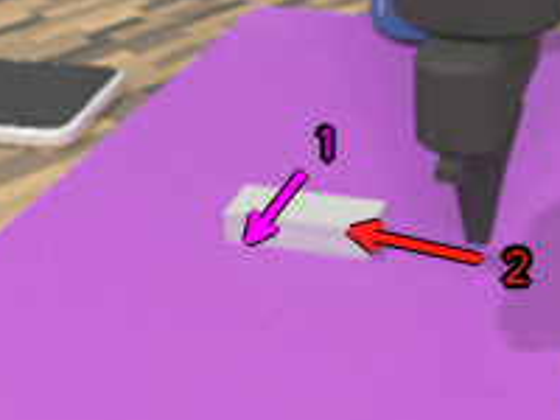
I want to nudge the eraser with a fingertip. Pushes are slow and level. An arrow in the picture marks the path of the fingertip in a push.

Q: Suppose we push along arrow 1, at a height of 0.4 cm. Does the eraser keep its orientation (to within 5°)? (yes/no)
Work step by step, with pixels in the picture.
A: The push goes from [301, 175] to [250, 239].
In the picture, it goes mostly down.
The center of mass is at [305, 221]. Projected to the push's height, it's at [306, 226].
The push's line passes left of the center of mass.
Pushing down, left of the center of mass, turns it counterclockwise.
Answer: no
